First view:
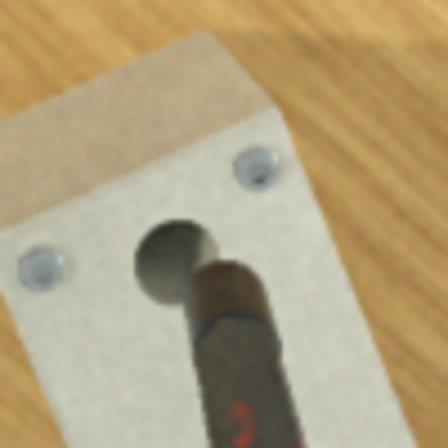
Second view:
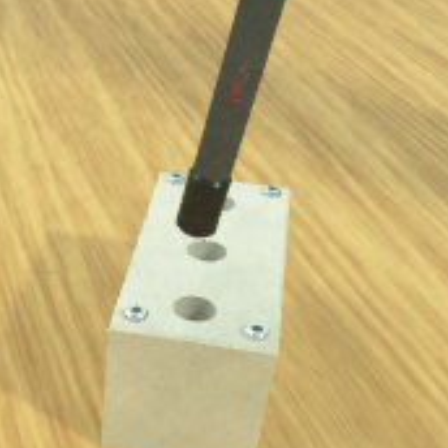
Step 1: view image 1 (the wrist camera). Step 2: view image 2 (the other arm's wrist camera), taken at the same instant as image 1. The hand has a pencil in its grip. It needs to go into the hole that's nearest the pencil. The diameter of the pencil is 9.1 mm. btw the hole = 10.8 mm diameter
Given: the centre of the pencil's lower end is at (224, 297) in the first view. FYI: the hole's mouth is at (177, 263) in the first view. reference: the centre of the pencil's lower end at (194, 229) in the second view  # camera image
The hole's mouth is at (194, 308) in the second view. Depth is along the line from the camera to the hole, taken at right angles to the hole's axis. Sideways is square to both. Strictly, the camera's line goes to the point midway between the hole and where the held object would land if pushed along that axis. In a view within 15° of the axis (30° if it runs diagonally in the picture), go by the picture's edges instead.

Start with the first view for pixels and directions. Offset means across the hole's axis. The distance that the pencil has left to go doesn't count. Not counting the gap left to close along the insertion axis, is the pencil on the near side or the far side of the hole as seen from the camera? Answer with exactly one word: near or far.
near

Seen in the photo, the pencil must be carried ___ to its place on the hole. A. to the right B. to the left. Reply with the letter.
B

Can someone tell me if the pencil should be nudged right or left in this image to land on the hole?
It should be nudged left.
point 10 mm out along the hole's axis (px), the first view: (195, 296)
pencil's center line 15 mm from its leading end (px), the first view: (239, 362)
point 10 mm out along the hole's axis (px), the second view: (199, 272)
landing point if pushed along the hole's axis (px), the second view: (182, 319)
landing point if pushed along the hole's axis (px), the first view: (178, 216)
